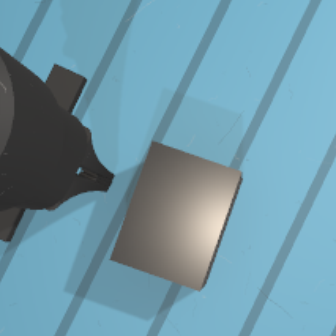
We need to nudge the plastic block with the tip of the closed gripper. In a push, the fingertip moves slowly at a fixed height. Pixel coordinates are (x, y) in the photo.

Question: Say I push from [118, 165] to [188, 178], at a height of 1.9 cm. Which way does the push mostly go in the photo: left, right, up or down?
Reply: right

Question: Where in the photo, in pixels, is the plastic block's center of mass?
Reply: [181, 216]

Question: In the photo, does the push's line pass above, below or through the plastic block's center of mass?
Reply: Above it

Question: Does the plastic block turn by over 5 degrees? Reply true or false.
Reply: true
